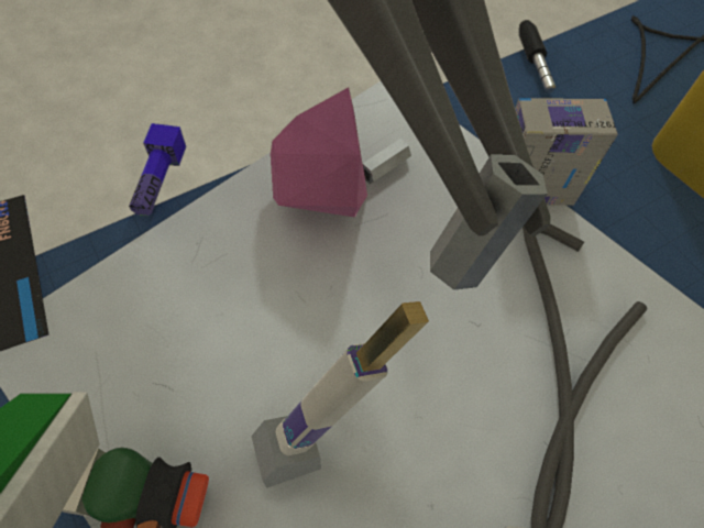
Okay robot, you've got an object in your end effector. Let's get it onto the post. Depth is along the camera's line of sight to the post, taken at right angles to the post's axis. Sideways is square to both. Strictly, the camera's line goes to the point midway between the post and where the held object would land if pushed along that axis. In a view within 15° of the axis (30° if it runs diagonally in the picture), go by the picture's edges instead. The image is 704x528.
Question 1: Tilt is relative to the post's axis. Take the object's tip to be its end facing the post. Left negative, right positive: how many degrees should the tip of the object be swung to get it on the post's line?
-8°
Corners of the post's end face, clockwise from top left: (401, 303), (420, 301), (429, 322), (410, 324)
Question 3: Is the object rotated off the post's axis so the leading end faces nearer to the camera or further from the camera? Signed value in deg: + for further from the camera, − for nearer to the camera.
-2
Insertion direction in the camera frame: [-0.41, 0.56, 0.72]
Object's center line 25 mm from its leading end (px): (510, 186)
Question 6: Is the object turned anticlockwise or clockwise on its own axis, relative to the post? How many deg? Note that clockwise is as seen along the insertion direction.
0 degrees
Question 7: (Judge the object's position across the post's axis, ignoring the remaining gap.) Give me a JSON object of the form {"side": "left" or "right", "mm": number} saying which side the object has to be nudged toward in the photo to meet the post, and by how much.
{"side": "right", "mm": 0.7}
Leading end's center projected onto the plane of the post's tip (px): (403, 320)
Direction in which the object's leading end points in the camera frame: [-0.33, 0.66, 0.67]
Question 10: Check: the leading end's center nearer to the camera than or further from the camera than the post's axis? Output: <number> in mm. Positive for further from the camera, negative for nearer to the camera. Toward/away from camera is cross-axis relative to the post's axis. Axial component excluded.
-4.9
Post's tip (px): (415, 312)
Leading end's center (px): (452, 270)
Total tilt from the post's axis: 8 degrees
